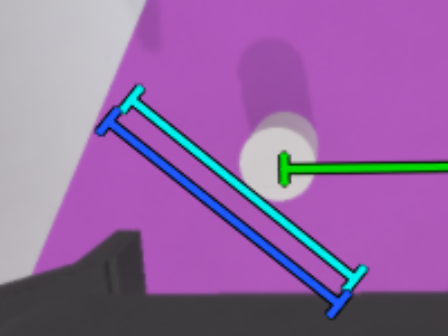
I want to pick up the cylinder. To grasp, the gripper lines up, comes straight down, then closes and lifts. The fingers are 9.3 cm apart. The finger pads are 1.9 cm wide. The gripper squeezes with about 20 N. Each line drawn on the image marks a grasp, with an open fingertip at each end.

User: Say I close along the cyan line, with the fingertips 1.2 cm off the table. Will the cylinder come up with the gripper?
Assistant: No.
